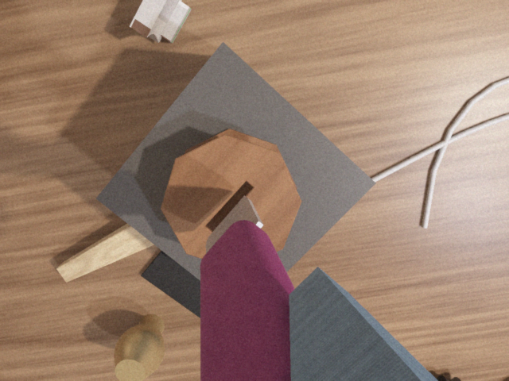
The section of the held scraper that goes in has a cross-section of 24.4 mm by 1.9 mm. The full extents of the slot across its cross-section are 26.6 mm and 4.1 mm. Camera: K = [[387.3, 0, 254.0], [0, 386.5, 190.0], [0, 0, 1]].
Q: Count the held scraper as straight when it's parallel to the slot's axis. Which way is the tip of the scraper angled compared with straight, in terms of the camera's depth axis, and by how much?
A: Away from the camera, 3.6°
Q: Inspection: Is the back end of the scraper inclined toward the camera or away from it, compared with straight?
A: The back end is inclined 3.6° toward the camera.
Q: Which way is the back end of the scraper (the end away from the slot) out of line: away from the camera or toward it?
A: Toward it
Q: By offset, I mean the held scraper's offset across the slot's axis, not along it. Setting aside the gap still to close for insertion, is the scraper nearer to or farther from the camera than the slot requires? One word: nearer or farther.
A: farther
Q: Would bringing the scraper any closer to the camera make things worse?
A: No
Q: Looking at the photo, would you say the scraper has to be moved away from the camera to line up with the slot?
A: No
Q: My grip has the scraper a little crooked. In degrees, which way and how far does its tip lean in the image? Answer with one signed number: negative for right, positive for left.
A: 8.1°
